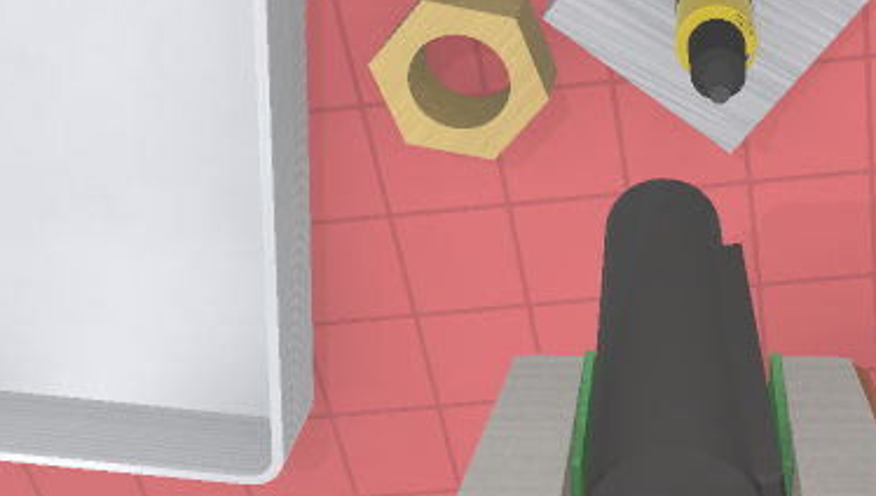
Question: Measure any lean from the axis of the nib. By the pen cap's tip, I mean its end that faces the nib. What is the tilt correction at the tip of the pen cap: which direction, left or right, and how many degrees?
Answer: Right, 2°

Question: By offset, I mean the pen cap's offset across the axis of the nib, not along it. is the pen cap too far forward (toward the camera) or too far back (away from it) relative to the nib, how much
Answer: too far back, 4.7 mm

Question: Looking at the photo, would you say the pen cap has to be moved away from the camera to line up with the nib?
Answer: No

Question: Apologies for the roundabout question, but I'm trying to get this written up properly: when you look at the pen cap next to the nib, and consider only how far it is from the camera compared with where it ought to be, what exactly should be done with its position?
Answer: Move it closer to the camera

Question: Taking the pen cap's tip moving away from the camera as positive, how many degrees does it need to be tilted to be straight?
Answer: -4°

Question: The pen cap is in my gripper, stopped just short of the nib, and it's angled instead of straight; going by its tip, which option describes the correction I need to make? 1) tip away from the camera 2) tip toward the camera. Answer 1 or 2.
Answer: 2

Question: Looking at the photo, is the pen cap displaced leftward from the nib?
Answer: Yes
